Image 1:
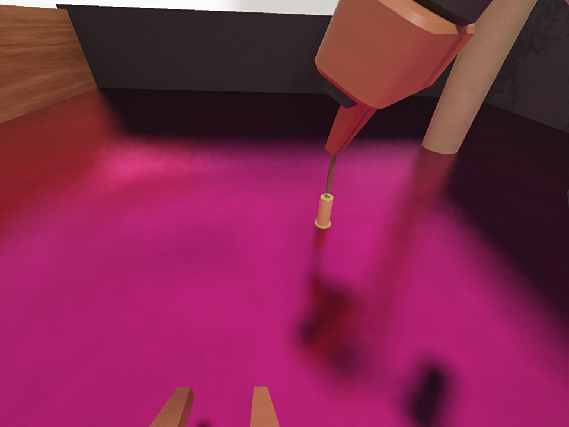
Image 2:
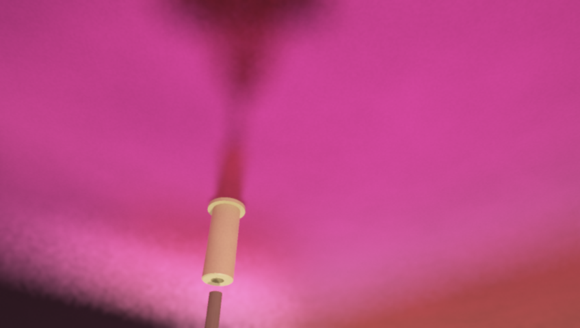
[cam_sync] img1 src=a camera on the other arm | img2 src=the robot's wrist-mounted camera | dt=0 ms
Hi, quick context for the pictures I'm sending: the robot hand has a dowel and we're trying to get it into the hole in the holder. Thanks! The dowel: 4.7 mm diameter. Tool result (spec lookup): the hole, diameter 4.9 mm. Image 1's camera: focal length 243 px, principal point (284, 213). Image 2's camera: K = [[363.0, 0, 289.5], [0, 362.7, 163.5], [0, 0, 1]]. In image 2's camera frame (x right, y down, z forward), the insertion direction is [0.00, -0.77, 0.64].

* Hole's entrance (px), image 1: (327, 196)
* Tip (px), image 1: (327, 192)
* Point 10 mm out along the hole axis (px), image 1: (328, 187)
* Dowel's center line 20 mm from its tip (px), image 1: (331, 172)
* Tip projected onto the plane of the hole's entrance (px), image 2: (217, 280)
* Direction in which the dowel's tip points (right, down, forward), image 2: [-0.01, -0.77, 0.63]
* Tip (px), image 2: (215, 293)
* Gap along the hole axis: 4.7 mm
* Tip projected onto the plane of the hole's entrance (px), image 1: (327, 196)
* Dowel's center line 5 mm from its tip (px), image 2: (214, 307)
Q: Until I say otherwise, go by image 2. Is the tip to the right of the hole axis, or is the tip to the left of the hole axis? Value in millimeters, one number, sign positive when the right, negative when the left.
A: 0.0
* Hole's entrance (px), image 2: (217, 280)
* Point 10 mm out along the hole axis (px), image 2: (213, 308)
